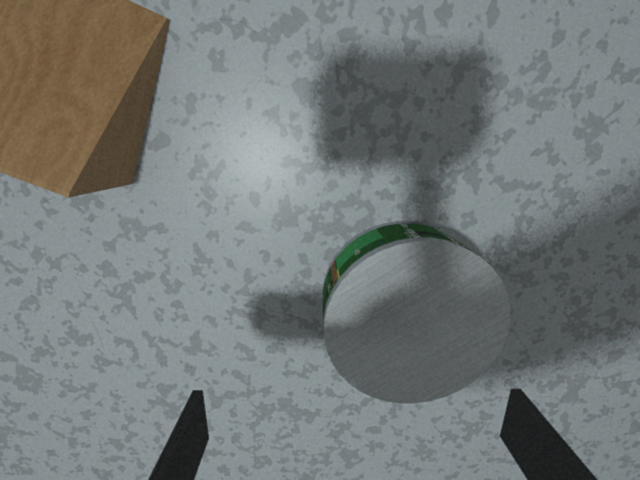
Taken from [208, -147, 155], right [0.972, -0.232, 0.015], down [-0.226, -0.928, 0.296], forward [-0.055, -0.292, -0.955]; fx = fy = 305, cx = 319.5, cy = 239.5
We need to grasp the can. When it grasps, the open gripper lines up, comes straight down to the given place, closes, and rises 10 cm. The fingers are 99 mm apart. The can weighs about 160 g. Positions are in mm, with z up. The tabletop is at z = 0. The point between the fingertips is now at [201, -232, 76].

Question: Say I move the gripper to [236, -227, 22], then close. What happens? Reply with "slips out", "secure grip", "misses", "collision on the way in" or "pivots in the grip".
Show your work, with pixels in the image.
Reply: Open fingertips: [308, 297] and [509, 297]
Their height above the table: 22 mm
Way in: clear.
The fingers overlap it by 13 mm from their tips.
Width at the pads: 84 mm
Once gripped, the pads press on it head-on.
Weight: about 160 g
Center of mass: [405, 309], 9 mm horizontally from the middle of where it's gripped
The pads can hold that.
Answer: secure grip
